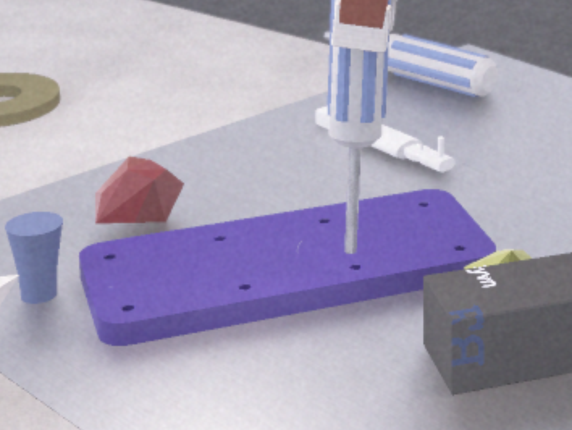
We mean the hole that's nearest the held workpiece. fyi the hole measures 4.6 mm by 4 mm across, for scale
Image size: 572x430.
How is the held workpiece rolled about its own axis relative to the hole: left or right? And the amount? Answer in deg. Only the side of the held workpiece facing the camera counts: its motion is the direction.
Hard to tell from this view: somewhere between 12° left and 50° right. I'd look again from closer, or from another side.
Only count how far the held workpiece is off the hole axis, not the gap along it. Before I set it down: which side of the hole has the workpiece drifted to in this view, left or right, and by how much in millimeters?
Left, 1.8 millimeters
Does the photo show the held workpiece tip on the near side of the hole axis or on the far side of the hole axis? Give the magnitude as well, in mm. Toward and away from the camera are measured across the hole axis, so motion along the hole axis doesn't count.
near side, 5.9 mm
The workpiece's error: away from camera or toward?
Toward the camera.
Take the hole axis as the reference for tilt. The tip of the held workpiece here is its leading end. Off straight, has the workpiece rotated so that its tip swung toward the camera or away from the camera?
Toward the camera
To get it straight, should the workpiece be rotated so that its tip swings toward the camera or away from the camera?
Away from the camera
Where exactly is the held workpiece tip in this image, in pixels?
(350, 252)
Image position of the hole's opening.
(355, 266)
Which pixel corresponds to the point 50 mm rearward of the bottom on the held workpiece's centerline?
(356, 116)
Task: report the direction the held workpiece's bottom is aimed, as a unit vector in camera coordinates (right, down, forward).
[-0.06, 0.99, 0.13]
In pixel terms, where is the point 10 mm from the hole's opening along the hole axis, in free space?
(355, 241)
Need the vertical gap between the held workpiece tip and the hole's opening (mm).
8.7 mm
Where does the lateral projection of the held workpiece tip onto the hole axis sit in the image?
(355, 244)
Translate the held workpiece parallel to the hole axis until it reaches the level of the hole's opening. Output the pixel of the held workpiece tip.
(350, 274)
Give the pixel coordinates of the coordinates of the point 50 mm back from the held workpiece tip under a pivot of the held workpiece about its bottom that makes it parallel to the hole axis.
(348, 121)
